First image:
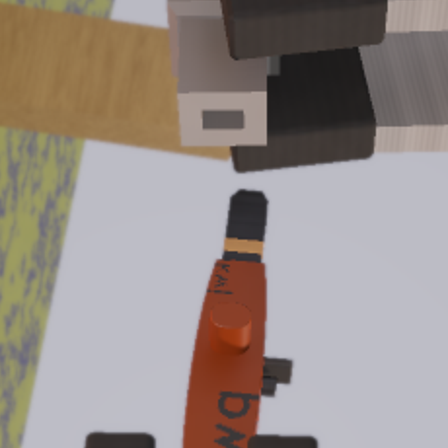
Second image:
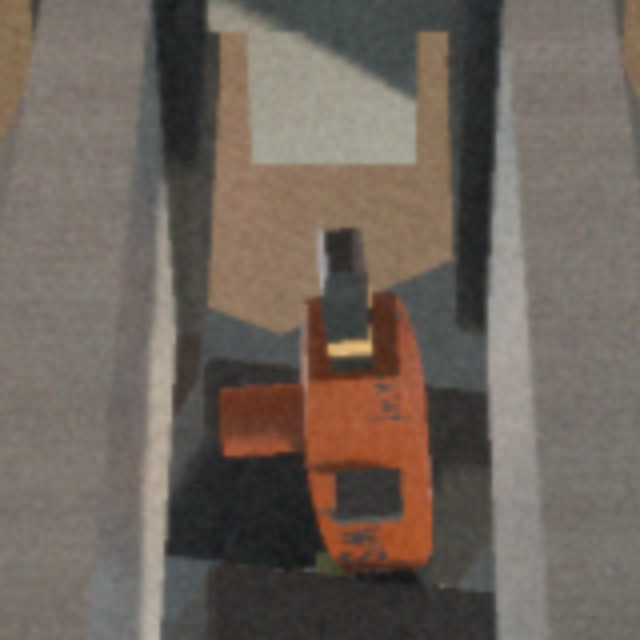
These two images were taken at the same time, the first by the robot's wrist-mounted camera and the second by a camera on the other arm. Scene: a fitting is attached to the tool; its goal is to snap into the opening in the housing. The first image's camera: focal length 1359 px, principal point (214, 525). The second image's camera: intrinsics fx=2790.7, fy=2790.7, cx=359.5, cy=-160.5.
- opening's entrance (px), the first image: (223, 119)
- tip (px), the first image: (250, 194)
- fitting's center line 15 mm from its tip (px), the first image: (235, 313)
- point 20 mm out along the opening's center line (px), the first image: (220, 263)
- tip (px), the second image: (338, 250)
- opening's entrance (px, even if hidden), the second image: (334, 82)
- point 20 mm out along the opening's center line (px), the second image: (337, 296)
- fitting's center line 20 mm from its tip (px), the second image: (363, 408)
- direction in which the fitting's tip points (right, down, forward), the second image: [-0.07, -0.57, -0.82]
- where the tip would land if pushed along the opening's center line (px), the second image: (337, 132)
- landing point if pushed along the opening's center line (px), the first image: (250, 120)

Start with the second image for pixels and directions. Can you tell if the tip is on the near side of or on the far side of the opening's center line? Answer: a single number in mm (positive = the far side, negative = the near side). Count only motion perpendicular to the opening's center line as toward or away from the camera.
-3.0

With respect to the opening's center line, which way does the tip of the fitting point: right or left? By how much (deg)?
4° left

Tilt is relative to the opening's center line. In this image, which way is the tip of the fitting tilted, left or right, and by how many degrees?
Left, 4 degrees

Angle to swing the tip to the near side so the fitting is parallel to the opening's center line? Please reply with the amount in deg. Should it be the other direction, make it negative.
-6

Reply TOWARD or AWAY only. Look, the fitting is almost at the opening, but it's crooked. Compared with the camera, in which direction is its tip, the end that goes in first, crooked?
TOWARD

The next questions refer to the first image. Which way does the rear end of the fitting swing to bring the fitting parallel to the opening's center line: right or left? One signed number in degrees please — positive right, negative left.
6

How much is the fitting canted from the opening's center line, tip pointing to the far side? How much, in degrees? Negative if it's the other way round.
-4

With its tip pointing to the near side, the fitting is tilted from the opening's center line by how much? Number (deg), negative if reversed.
4
